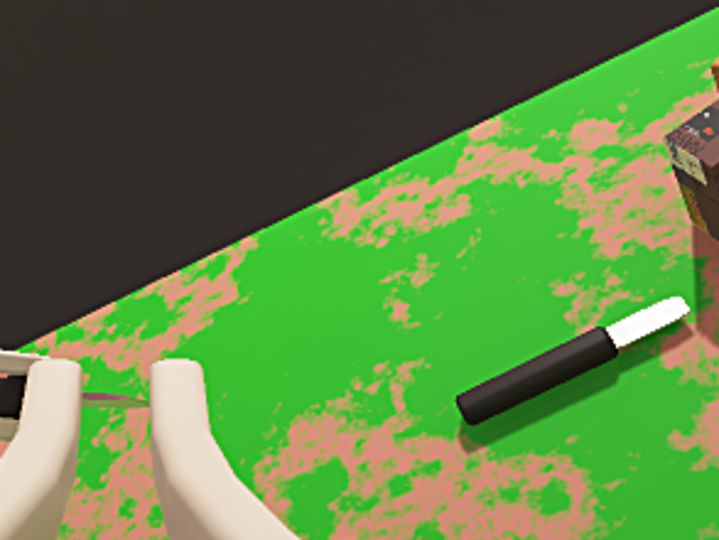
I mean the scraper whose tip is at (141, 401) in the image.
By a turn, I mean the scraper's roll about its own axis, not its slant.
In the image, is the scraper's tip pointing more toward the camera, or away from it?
Toward

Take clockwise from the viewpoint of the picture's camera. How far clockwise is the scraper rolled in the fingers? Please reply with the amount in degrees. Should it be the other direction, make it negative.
5

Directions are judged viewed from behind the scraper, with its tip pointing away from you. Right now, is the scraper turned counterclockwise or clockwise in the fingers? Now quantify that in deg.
5 degrees counterclockwise
